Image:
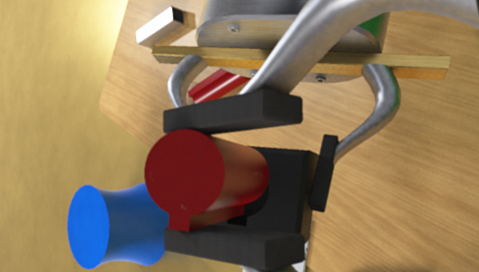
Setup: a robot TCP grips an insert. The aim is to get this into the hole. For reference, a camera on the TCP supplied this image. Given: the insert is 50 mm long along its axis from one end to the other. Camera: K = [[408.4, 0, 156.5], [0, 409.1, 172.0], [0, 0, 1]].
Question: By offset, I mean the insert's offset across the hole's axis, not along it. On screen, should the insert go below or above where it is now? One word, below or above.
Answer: below
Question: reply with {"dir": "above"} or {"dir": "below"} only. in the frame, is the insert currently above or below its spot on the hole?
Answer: {"dir": "above"}
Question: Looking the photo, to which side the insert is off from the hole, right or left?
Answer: Right
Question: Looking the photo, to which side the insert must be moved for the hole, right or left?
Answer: Left
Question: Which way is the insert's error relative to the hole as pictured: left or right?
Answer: Right
